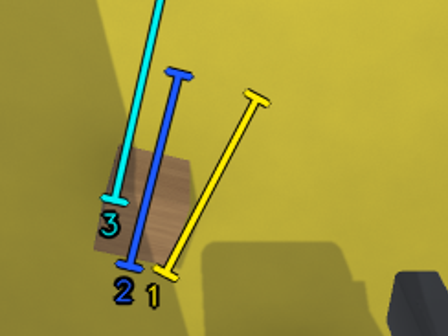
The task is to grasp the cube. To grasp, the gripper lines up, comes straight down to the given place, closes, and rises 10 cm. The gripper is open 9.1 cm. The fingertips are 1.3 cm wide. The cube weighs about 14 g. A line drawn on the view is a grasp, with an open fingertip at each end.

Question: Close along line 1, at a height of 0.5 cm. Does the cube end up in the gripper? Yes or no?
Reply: No
